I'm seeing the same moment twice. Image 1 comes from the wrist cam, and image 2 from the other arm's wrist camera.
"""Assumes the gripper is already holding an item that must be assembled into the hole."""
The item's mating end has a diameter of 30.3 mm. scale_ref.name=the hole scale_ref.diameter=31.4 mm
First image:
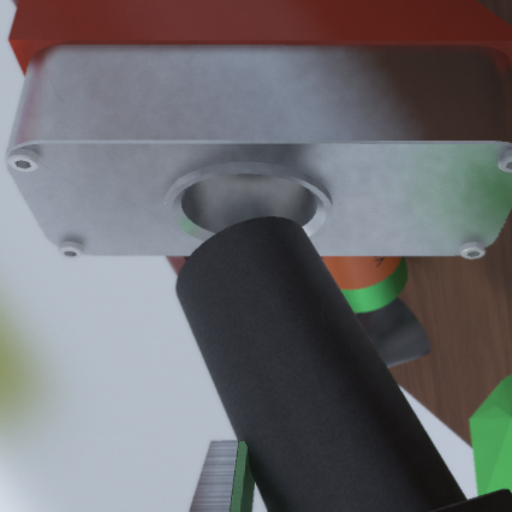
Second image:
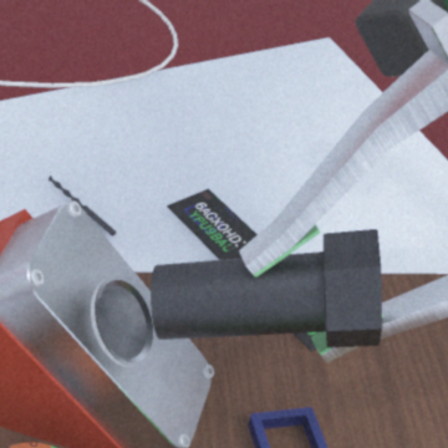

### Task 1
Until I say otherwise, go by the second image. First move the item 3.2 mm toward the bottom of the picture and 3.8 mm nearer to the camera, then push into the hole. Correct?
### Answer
No. Tilt the item's rear end 14 degrees toward the top of the picture and 23 degrees nearer to the camera, pivoting on its tip. Then make that move, and guide it straight in.
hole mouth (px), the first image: [249, 214]
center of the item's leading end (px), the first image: [243, 267]
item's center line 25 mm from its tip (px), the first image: [293, 364]
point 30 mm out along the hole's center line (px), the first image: [244, 341]
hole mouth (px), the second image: [126, 321]
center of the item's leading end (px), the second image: [158, 302]
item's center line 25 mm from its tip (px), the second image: [221, 298]
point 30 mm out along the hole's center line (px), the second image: [184, 302]
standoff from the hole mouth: 15.6 mm
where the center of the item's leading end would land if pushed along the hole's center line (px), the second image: [129, 312]
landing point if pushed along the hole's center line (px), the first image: [246, 204]
